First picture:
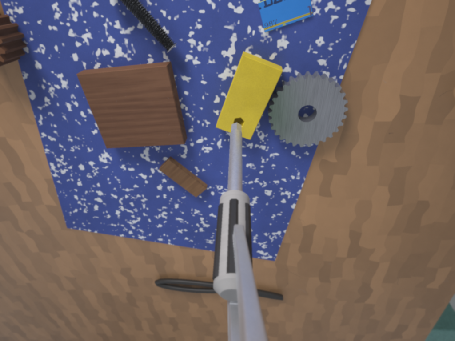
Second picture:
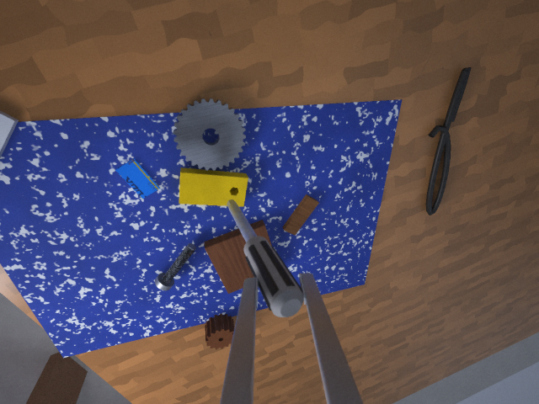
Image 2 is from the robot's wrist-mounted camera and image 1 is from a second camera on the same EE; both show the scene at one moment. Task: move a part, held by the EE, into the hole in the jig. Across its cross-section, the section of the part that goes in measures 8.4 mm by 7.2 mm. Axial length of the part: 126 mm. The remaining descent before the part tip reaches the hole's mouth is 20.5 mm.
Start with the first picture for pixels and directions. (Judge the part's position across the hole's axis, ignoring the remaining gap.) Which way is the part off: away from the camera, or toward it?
toward
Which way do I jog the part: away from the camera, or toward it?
away
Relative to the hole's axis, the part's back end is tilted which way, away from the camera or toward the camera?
away
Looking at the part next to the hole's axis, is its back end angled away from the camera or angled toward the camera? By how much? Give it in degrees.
away, 5.2 degrees
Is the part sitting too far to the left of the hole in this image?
Yes
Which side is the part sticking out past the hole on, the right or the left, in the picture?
left
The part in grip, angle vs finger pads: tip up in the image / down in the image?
up
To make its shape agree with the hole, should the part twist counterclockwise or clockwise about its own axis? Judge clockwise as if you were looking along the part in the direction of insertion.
clockwise
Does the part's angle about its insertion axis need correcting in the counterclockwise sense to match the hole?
No.
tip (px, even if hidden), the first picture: x=236, y=126
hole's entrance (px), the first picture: x=238, y=122
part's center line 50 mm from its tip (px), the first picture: x=235, y=170
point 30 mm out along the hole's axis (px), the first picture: x=236, y=140
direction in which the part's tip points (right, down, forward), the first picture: [0.04, -0.65, 0.76]
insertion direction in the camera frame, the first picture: [0.09, -0.57, 0.82]
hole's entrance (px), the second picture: x=234, y=191
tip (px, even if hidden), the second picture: x=231, y=203
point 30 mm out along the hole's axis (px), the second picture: x=239, y=205
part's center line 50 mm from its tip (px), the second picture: x=246, y=229
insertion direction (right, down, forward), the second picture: [-0.26, -0.43, 0.86]
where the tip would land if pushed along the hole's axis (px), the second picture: x=228, y=193
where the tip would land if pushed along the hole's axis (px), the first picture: x=237, y=115
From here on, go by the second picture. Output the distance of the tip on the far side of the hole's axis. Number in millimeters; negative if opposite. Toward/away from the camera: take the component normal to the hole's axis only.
1
